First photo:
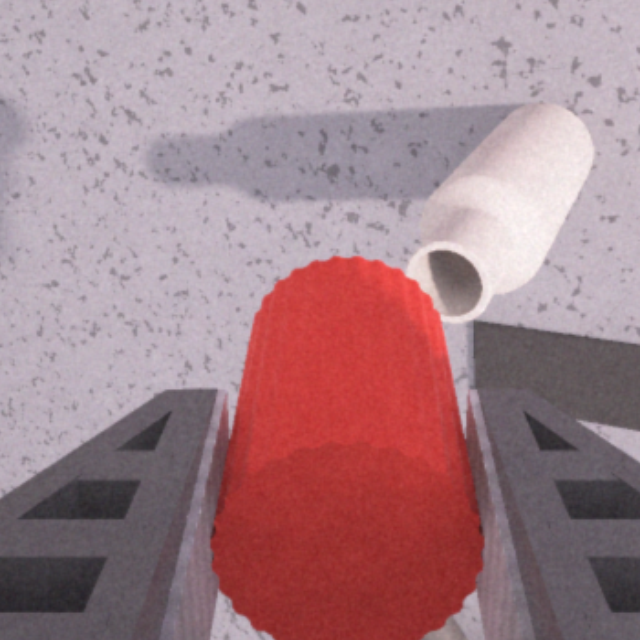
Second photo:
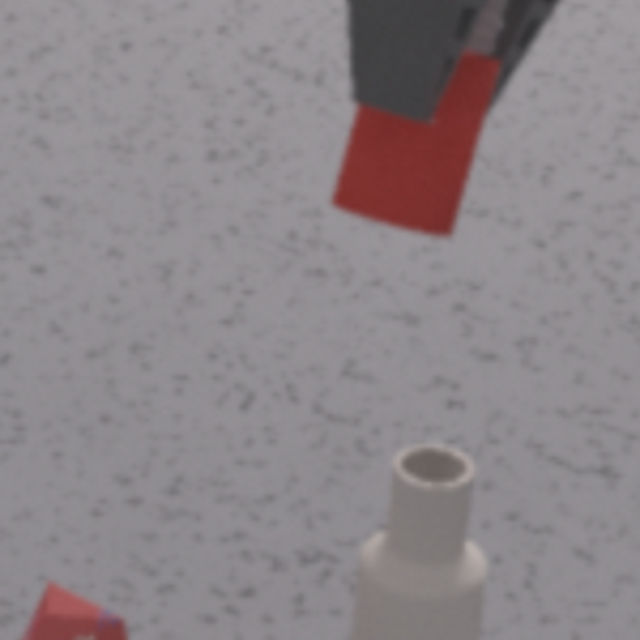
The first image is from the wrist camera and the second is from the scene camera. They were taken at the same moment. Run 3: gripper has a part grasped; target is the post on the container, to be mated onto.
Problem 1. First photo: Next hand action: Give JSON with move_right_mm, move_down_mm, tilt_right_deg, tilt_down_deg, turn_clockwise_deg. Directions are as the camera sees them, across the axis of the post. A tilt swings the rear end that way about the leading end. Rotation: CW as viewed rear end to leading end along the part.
{"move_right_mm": -1.8, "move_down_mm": 13.3, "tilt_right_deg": -23, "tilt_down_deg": -2, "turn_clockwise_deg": 0}
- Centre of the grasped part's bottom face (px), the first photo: (347, 342)
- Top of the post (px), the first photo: (446, 283)
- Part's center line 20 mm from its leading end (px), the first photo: (347, 463)
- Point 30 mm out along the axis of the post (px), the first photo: (378, 378)
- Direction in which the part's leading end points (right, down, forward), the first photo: [0.00, -0.35, 0.94]
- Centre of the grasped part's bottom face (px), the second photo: (391, 219)
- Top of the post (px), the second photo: (434, 465)
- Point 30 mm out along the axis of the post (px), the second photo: (450, 316)
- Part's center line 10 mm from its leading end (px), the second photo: (406, 163)
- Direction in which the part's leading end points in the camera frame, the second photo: [-0.26, 0.95, 0.18]
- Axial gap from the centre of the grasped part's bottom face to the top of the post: 44.1 mm
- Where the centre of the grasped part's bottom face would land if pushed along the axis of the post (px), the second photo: (369, 440)
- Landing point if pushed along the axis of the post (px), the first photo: (460, 208)
